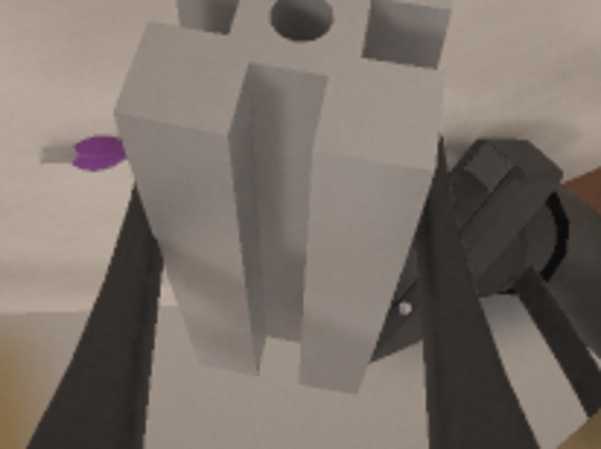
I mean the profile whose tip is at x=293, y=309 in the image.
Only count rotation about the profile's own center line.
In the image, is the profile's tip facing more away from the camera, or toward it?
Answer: away
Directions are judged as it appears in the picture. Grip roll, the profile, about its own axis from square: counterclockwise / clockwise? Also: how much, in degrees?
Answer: clockwise, 10°
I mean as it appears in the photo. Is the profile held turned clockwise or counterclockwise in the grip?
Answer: clockwise
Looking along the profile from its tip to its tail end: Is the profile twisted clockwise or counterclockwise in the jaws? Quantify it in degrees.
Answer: counterclockwise, 10°
